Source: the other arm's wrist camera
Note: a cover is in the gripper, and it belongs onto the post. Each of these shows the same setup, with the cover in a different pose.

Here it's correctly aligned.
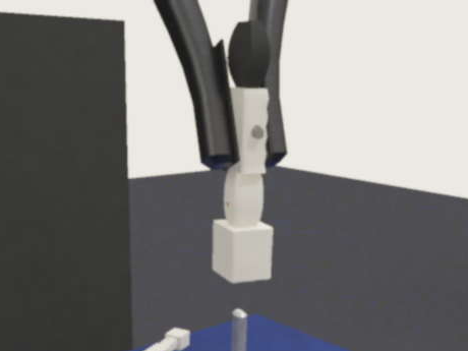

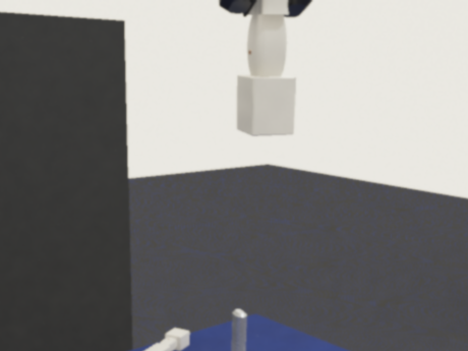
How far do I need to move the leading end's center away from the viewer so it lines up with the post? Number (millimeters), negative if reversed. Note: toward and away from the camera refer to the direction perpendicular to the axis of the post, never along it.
-5.7
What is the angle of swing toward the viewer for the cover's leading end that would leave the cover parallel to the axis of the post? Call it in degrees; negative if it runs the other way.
2
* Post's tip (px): (239, 311)

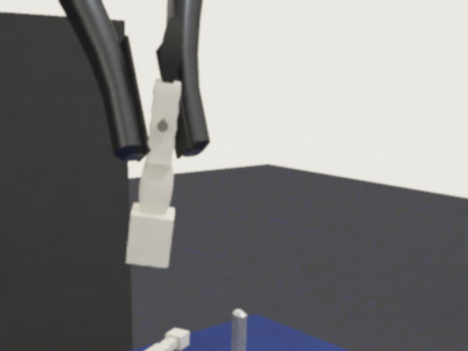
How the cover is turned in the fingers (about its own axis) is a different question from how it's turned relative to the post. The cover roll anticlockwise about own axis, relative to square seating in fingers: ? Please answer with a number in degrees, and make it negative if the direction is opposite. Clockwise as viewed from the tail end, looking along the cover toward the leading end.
-24
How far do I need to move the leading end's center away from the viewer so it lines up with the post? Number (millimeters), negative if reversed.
-11.0
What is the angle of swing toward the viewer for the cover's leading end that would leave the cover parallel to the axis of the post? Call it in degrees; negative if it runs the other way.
3
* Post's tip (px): (239, 311)

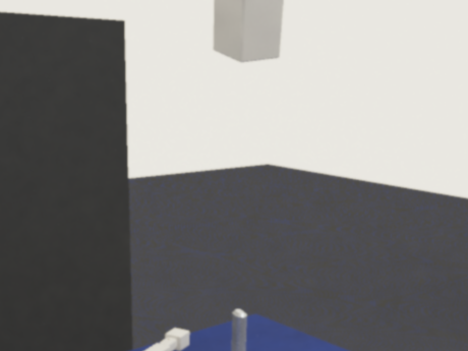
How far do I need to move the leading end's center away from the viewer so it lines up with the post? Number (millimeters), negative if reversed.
-1.1
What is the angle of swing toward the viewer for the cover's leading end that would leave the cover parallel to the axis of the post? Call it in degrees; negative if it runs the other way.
14
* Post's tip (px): (239, 311)
